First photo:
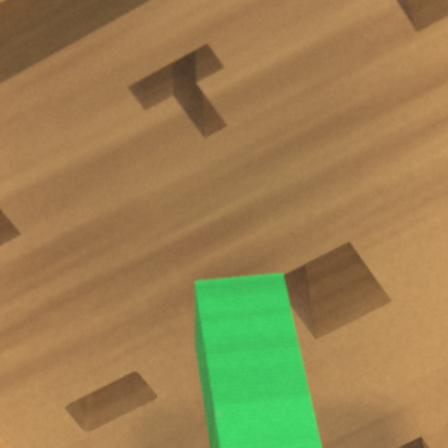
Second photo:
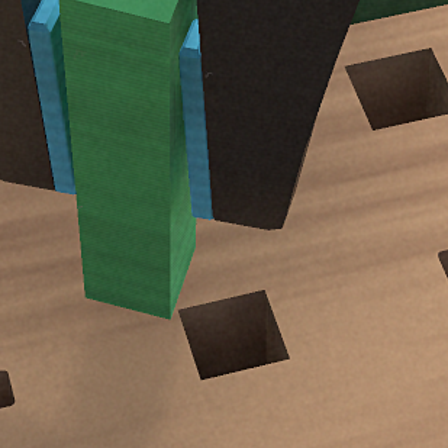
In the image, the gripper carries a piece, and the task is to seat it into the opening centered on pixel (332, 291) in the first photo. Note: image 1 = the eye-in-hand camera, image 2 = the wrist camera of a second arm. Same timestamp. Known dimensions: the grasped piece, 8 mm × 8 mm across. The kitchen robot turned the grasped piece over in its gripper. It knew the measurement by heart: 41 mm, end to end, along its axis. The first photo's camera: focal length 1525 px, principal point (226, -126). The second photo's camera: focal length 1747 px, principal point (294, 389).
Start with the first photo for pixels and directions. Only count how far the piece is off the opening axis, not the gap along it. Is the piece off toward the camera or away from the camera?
toward the camera
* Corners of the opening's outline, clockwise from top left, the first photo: (271, 280), (349, 241), (392, 301), (315, 339)
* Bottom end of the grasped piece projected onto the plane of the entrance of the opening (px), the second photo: (144, 300)
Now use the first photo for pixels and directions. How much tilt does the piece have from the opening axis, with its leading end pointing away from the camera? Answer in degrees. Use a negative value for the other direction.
-7
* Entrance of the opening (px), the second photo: (233, 334)
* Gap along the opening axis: 4.1 mm
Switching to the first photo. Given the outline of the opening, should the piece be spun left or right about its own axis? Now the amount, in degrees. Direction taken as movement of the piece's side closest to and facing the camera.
Left, 31 degrees
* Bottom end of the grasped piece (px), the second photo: (140, 272)
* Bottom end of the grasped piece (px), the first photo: (238, 308)
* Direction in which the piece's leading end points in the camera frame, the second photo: [-0.06, 0.46, 0.88]
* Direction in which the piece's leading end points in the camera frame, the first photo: [-0.13, -0.50, 0.85]
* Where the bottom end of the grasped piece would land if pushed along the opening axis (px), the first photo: (236, 279)
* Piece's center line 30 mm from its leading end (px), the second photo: (134, 65)
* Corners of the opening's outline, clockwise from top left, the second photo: (177, 309), (264, 289), (290, 359), (200, 380)
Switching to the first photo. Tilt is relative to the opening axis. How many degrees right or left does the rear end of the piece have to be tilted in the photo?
5° left.
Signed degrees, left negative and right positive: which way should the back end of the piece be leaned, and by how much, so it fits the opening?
-5°
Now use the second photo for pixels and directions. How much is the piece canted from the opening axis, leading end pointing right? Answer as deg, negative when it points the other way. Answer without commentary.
-3
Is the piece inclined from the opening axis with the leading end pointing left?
Yes
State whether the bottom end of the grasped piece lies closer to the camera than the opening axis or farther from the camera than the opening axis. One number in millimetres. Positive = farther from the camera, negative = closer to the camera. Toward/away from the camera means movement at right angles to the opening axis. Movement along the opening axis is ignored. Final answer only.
4.8
